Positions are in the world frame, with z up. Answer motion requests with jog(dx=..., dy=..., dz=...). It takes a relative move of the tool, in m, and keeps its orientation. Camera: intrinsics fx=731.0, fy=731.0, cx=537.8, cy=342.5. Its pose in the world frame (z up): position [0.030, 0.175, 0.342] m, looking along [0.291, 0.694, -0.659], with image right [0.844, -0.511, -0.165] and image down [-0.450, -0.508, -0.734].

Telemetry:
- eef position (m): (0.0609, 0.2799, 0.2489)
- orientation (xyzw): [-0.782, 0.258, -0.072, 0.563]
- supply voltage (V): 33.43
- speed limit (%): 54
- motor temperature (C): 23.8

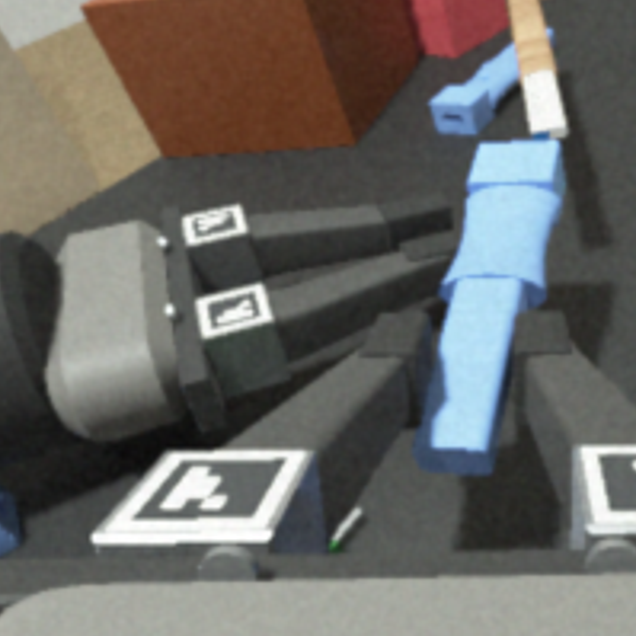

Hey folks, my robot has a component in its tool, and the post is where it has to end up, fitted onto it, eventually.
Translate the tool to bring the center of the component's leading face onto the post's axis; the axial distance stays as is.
jog(dx=0.0072, dy=-0.0036, dz=-0.0007)
